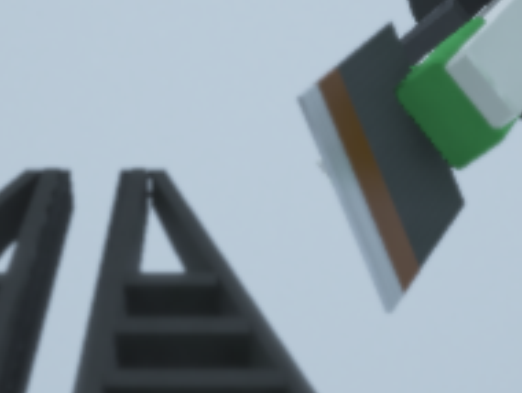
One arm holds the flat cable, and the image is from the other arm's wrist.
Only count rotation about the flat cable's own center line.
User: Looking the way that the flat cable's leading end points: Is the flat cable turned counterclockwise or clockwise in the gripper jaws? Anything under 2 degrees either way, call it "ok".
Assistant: counterclockwise
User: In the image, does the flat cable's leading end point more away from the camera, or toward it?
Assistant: toward
